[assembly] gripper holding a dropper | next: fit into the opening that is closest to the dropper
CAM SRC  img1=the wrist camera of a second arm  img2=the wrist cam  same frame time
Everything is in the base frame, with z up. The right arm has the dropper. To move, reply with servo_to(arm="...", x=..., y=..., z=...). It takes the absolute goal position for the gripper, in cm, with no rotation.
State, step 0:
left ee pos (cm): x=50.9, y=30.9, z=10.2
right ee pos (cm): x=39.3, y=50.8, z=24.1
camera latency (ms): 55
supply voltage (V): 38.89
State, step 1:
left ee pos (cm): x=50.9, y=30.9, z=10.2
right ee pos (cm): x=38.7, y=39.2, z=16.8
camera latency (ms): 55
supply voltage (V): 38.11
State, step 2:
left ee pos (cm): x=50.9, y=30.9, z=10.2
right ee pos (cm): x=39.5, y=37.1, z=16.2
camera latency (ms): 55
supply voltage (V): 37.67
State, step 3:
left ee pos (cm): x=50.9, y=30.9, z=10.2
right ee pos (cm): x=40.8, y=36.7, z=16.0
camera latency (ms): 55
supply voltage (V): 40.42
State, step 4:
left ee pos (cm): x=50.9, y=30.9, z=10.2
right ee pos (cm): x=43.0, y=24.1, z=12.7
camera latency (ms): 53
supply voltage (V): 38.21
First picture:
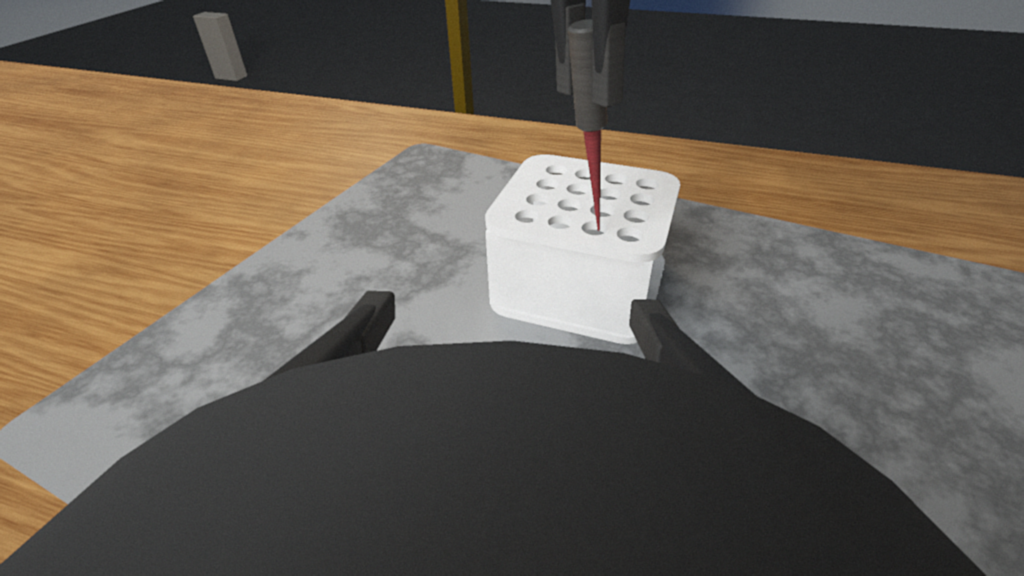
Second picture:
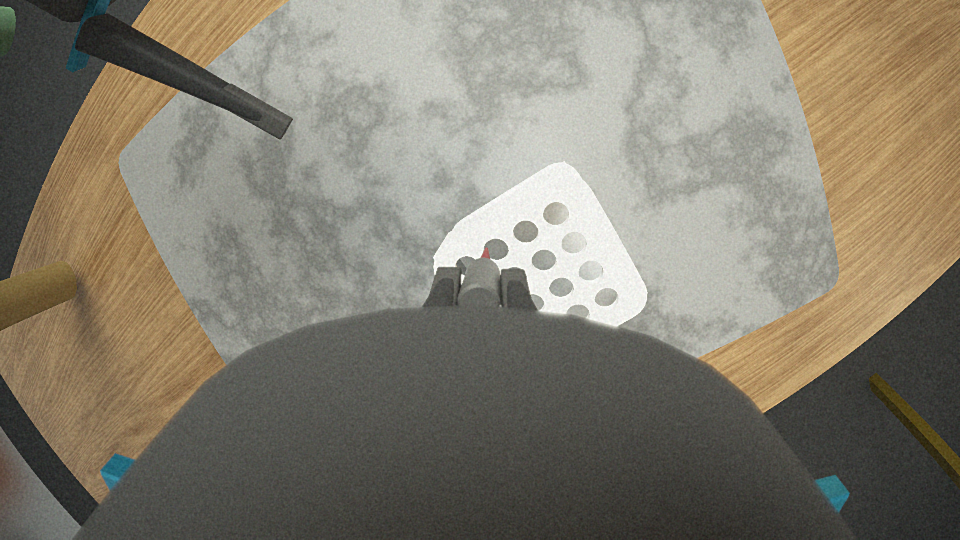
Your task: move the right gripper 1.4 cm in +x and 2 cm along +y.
servo_to(arm="right", x=44.4, y=26.1, z=12.7)
